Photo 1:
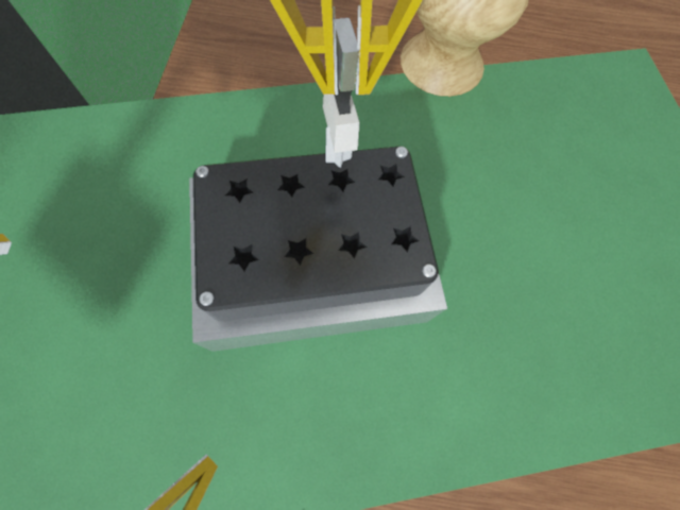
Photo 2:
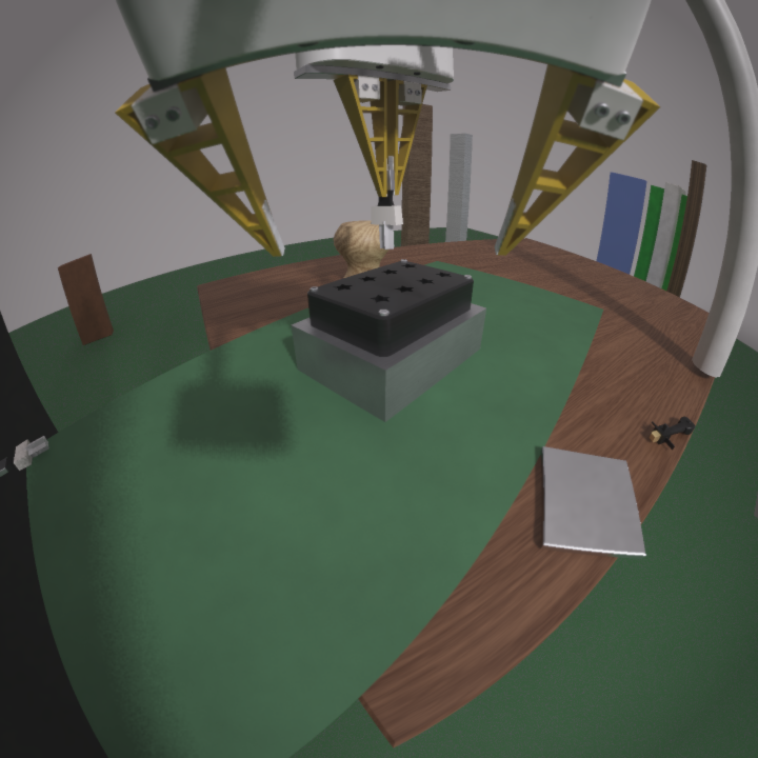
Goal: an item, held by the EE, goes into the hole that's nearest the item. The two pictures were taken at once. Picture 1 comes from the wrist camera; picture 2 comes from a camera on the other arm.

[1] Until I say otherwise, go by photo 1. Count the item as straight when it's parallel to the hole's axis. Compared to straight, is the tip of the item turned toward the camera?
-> Yes
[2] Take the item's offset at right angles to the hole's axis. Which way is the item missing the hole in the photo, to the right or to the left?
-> It's missing it to the left.
